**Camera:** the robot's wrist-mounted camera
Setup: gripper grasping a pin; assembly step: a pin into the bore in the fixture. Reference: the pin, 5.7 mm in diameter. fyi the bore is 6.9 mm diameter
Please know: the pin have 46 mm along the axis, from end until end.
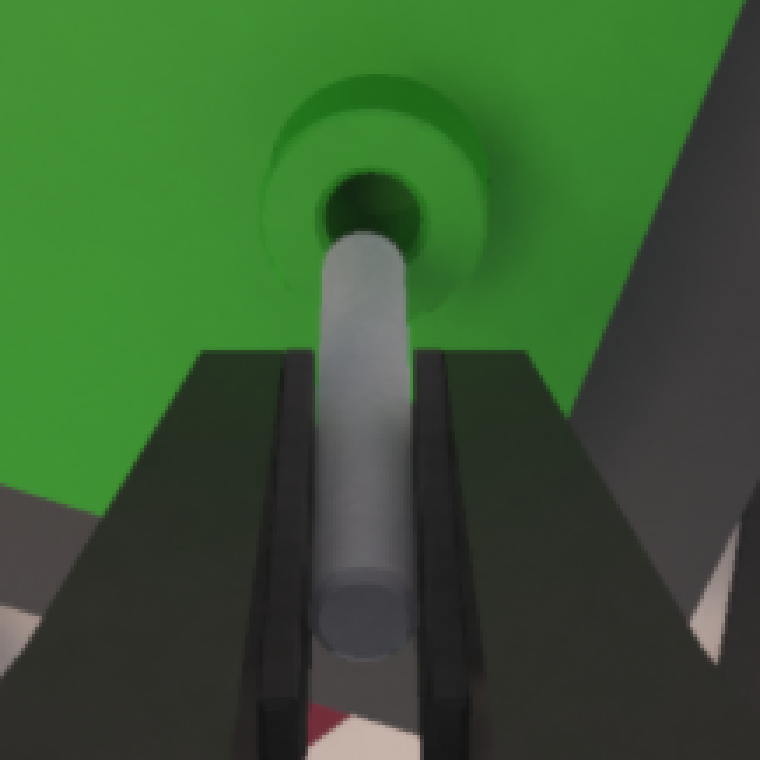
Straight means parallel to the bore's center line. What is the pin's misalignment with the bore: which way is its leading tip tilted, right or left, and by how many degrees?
Left, 4 degrees
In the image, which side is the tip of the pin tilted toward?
Left
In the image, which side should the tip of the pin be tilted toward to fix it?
Right
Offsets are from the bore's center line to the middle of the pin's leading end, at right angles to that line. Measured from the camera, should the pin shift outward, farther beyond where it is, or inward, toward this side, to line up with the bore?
Inward
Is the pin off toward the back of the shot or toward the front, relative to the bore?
Toward the back
